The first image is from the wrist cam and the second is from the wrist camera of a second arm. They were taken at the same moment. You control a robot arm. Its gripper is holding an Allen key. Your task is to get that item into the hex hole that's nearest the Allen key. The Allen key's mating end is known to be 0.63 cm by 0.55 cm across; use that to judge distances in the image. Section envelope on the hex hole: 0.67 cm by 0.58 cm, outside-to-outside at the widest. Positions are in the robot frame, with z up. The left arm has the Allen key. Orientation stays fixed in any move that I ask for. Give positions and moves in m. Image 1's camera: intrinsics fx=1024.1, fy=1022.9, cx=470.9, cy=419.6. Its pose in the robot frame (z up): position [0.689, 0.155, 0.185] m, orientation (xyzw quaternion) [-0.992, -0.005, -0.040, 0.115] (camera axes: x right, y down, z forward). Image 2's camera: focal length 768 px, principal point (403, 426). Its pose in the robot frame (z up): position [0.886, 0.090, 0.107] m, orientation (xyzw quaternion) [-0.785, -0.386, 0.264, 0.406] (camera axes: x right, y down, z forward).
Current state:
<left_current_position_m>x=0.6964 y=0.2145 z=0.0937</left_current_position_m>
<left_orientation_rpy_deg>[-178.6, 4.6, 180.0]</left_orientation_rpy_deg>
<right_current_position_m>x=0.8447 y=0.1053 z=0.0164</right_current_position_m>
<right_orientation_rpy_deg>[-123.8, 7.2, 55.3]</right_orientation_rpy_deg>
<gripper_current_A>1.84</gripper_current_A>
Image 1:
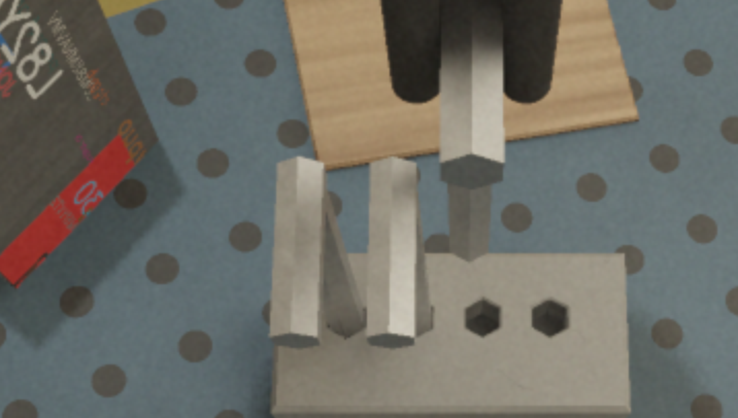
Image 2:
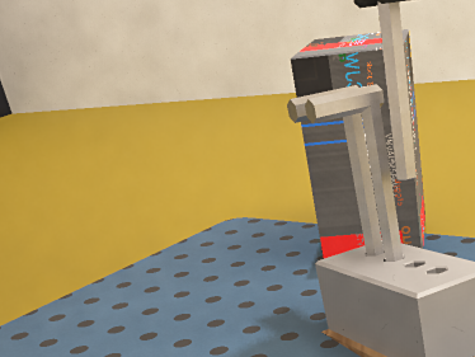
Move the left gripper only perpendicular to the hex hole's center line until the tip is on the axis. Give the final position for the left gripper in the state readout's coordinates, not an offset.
x=0.6985 y=0.2117 z=0.0939
